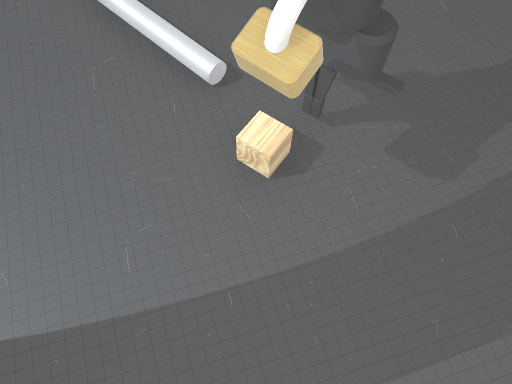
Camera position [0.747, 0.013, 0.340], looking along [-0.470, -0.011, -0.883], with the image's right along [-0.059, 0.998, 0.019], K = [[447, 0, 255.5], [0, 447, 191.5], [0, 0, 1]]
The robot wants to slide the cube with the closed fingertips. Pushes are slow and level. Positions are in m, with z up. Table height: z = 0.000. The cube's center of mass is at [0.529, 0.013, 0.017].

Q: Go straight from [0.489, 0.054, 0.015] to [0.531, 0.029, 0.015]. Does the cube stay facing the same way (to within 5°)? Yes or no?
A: No
